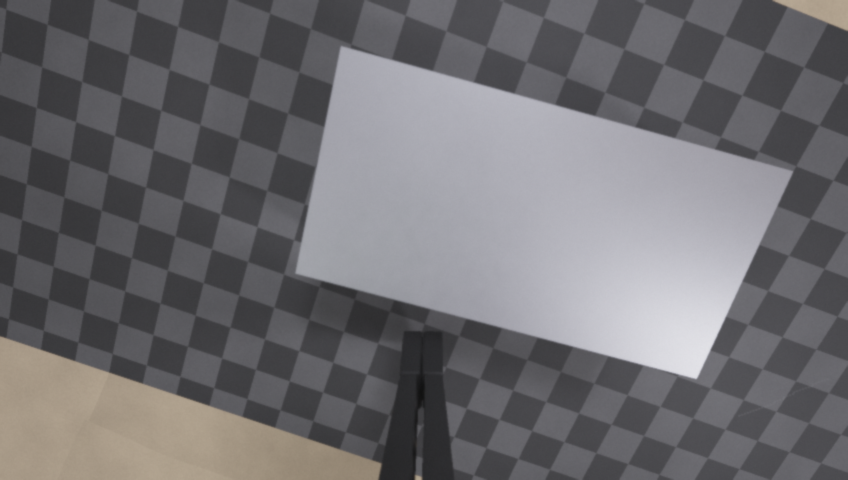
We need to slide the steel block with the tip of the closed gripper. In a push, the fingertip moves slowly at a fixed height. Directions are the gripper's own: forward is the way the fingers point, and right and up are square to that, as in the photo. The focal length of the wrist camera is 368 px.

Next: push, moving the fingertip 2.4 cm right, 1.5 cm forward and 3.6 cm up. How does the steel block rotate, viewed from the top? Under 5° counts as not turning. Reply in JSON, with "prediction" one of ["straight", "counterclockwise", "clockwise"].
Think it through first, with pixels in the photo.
The push goes from [423, 349] to [499, 238].
In the photo, it goes mostly up.
The center of mass is at [516, 214]. Projected to the push's height, it's at [512, 212].
The push's line passes through the center of mass.
Pushing up, through the center of mass, slides it with almost no turn.
Answer: {"prediction": "straight"}
